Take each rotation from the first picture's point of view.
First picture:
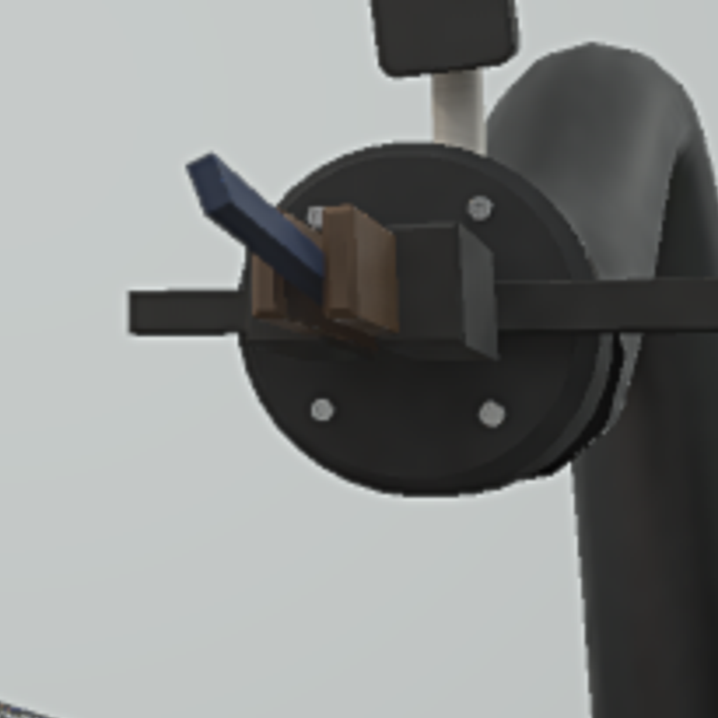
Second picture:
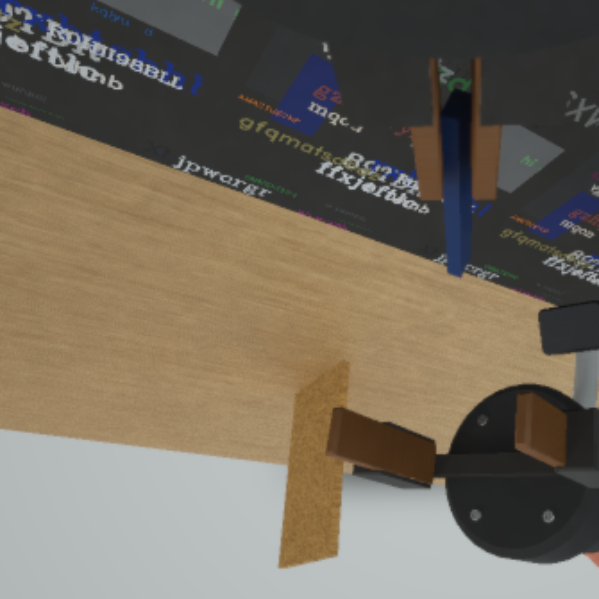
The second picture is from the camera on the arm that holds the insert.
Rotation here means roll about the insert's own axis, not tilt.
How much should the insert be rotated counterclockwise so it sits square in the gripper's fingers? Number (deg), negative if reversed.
-23
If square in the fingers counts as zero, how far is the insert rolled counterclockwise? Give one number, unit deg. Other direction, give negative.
+23
